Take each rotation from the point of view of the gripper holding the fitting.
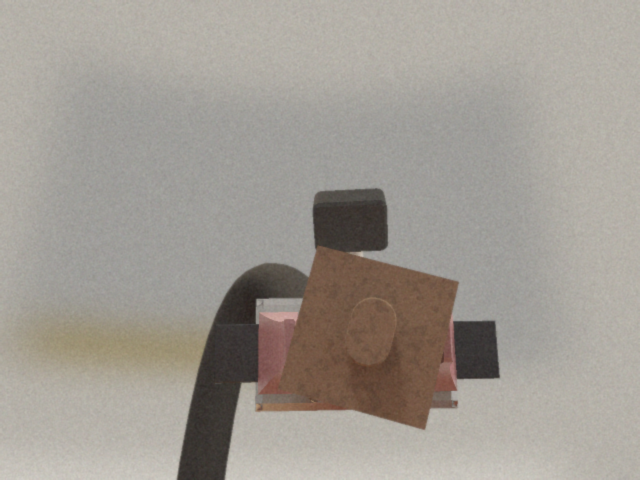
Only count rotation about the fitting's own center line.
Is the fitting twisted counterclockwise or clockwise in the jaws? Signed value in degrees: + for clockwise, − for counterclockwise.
-16

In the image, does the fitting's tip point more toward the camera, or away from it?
Toward
